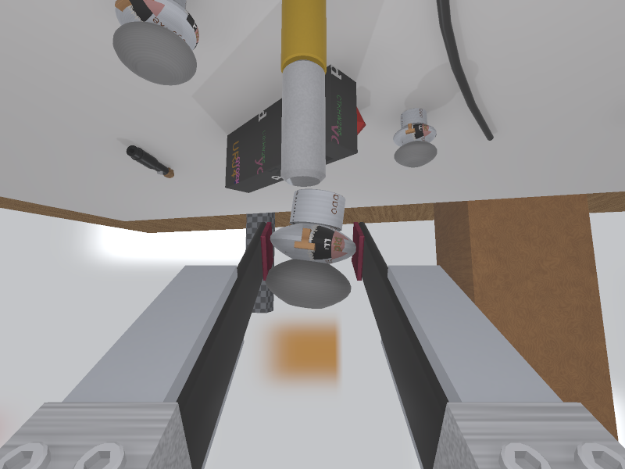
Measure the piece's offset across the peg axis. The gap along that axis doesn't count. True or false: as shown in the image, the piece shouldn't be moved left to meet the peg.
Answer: False
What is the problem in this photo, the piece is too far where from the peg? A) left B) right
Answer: B
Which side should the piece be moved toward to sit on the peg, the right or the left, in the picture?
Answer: left
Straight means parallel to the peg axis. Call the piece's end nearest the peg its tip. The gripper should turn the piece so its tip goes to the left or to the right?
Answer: So the tip goes to the left.
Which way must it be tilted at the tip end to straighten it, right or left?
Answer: left
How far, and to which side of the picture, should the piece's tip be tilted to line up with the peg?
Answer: 8° to the left
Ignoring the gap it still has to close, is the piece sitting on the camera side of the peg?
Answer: No
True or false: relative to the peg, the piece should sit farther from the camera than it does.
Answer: False
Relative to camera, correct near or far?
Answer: Near
